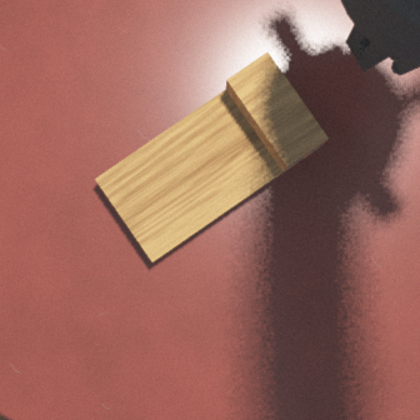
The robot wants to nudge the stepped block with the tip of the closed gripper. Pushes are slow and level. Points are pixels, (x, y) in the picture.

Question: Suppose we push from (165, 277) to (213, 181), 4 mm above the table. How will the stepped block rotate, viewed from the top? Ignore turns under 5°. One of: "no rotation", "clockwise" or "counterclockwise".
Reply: clockwise
